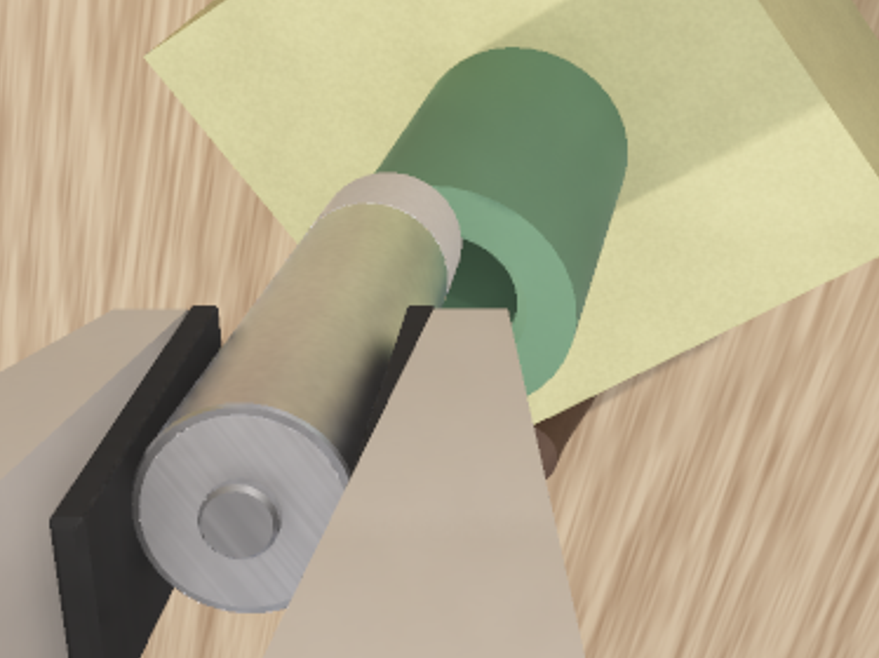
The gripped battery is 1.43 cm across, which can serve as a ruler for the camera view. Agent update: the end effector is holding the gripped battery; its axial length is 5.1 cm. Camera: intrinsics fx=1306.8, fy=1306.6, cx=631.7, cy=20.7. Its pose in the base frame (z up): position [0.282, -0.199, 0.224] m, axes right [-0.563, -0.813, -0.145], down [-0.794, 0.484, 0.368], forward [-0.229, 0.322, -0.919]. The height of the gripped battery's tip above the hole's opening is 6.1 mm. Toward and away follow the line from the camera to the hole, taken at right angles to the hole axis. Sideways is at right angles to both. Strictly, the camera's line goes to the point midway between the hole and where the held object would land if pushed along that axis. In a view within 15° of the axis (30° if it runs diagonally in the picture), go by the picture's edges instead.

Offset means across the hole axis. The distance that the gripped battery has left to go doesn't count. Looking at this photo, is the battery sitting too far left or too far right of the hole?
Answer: It's sitting too far left.

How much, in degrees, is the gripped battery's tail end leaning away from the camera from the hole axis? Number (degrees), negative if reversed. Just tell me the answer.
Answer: -14

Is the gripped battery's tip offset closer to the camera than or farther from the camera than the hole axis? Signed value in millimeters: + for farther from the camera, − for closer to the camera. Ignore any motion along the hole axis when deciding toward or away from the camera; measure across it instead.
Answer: -8.2

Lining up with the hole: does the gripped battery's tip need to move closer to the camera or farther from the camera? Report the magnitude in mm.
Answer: farther, 8.2 mm

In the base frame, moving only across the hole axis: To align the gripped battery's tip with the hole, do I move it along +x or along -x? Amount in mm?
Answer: -x, 11.0 mm

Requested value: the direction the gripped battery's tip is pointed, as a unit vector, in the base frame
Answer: [-0.09, 0.23, -0.97]

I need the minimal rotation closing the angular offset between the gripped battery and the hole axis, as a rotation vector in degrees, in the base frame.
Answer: [-14, -5, 0]

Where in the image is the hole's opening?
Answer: (446, 302)

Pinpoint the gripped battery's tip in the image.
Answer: (390, 240)

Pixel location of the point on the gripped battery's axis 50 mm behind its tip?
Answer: (243, 513)

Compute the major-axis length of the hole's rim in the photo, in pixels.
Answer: 139 px

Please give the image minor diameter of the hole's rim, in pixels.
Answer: 113 px

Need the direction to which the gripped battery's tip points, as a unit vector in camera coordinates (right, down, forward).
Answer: [0.00, -0.17, 0.98]

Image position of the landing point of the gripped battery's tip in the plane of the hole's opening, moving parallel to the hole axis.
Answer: (408, 209)
